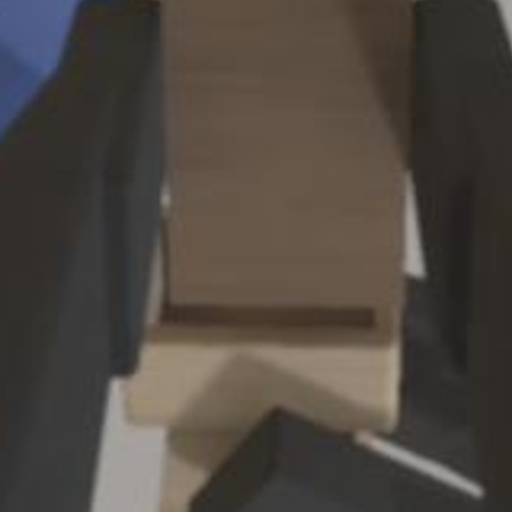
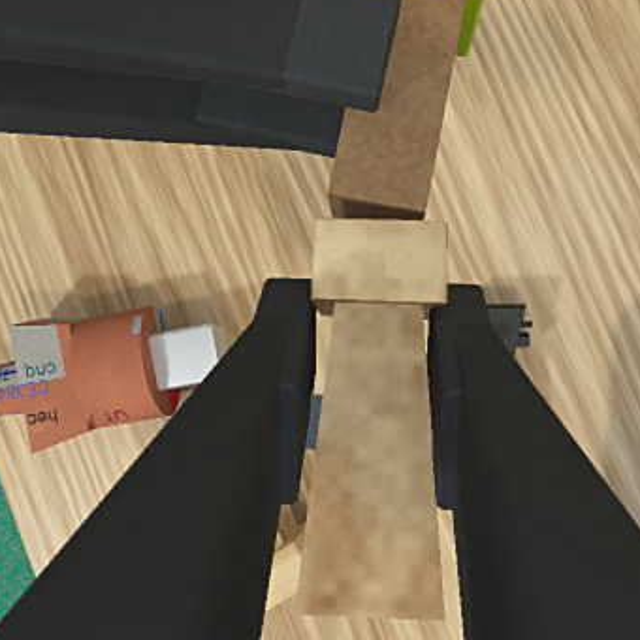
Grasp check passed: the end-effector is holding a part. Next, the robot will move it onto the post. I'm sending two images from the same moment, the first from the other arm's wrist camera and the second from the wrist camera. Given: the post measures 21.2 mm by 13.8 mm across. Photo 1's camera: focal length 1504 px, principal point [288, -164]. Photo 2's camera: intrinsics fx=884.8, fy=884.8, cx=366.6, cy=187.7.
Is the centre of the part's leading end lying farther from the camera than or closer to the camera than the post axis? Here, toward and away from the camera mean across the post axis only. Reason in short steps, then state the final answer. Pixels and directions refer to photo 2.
Photo 2: leading end at [380, 236], post at [376, 218]
Photo 1: leading end at [262, 270], post at [289, 260]
Let g be the gap along the axis, d the offset away from photo 2's camera, and s the offset to the right in photo 2
s ≈ 1.2 mm
In photo 2 it looks 2.5 mm out along the axis: 0.98 g + 0.2 d = 2.5
In photo 1 it looks -2.6 mm across the axis (right is positive): -1.0 d = -2.6
Solving: g = 2.0 mm, d = 2.6 mm
Final answer: Farther
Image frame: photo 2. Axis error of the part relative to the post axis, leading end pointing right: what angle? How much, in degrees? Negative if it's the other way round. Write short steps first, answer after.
Leading end at [380, 236]
50 mm back along its center line: [370, 591]
If it were straight, that would be at [311, 584]
The difference has a component of 58.6 px right
At about 7.23 px/mm, that's 58.6 / 7.23 = 8.1 mm
Its tail end leans asin(8.1 / 50) = 9° that way, so its leading end points left
Final answer: -9
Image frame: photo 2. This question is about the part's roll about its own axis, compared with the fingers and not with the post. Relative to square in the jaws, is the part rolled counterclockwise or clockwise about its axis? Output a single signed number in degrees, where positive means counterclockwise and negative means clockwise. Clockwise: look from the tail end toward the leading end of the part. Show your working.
Across its leading end, its midline runs from [319, 234] to [441, 237]
Square in the fingers, that would run from [319, 234] to [441, 237]
So it's rolled about 0°
Final answer: 0
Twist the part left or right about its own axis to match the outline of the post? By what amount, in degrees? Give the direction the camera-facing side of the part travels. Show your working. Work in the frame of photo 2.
Across its leading end, its midline runs from [319, 234] to [441, 237]
Matched to the post, that would run from [319, 234] to [441, 237]
So it's rolled about 0°
Final answer: 0°
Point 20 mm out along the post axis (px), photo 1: [289, 431]
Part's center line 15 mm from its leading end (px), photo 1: [264, 380]
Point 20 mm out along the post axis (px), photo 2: [349, 351]
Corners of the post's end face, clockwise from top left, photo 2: [327, 193], [425, 212], [417, 239], [333, 223]
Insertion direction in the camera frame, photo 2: [0.19, -0.95, 0.23]
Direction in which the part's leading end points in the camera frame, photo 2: [0.03, -0.97, 0.24]
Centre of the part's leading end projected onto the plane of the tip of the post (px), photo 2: [383, 223]
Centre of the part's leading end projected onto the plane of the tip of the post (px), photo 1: [261, 252]
